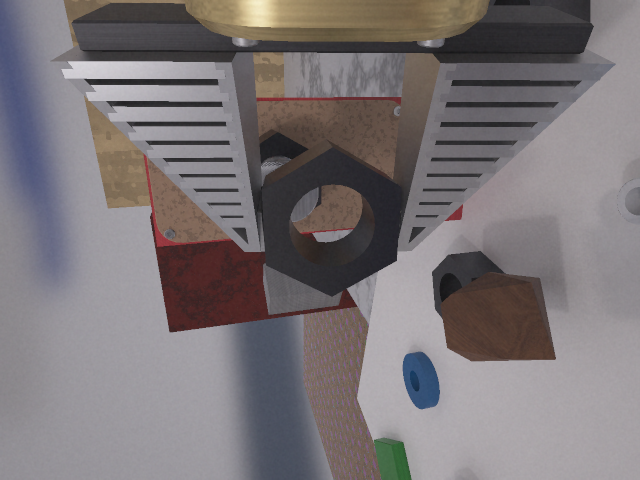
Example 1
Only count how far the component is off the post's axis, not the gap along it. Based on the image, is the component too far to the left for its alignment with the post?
No
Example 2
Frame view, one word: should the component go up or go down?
down
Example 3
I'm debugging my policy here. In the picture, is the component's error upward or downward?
Upward
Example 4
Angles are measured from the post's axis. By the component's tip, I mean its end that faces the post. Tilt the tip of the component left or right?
Left
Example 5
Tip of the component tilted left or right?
Right
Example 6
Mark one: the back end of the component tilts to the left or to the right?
left
